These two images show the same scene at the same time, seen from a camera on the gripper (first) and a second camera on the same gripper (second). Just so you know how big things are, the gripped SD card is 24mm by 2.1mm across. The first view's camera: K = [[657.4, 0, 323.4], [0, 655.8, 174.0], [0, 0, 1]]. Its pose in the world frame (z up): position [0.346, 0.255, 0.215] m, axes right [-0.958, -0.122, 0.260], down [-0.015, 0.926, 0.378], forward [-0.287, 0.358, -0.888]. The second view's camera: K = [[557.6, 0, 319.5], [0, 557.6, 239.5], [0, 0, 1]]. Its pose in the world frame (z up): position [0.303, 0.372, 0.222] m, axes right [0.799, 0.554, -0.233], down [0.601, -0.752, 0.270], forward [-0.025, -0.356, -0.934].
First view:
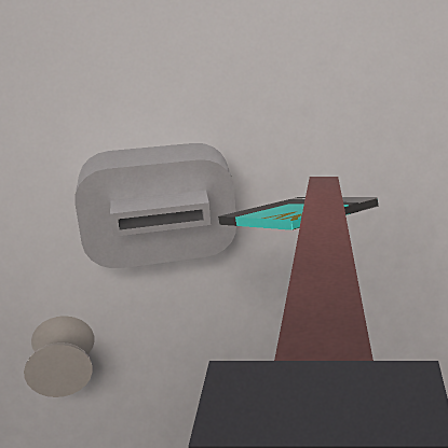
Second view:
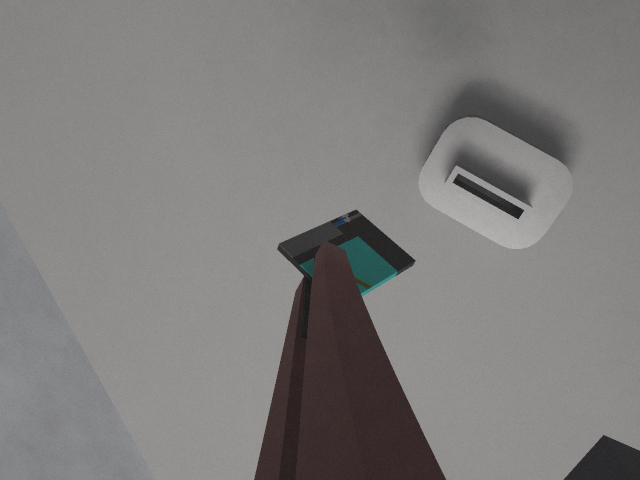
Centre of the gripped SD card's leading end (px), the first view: (260, 210)
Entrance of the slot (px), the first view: (161, 219)
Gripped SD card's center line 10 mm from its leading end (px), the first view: (281, 211)
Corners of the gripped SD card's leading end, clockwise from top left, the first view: (217, 216), (297, 197), (299, 204), (219, 224)
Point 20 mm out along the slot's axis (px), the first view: (164, 250)
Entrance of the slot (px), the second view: (488, 196)
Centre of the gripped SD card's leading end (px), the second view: (384, 236)
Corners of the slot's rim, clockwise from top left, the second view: (458, 173), (524, 210), (518, 219), (452, 182)
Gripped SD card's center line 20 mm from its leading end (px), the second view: (338, 260)
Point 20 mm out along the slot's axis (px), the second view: (491, 209)
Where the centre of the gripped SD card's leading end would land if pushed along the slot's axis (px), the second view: (398, 207)
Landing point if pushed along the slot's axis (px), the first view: (237, 155)
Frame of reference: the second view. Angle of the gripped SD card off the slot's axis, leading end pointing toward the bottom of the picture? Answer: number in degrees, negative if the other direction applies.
-7
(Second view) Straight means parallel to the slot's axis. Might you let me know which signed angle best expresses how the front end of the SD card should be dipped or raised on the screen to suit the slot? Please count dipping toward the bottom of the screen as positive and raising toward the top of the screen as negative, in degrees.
+7°
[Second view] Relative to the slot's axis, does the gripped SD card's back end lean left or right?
Left
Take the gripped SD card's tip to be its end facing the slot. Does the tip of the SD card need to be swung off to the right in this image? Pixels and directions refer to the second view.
No.
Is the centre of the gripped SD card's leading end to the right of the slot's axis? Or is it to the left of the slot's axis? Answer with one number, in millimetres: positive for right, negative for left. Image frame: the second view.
-30.6
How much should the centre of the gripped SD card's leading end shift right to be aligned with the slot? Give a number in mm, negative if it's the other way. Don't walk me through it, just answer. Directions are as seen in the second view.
30.6
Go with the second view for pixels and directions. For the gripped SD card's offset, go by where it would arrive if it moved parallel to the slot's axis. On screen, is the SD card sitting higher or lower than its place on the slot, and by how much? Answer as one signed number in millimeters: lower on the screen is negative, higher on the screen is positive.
-5.4 mm
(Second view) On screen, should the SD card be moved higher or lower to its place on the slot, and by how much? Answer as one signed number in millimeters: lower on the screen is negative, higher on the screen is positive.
+5.4 mm
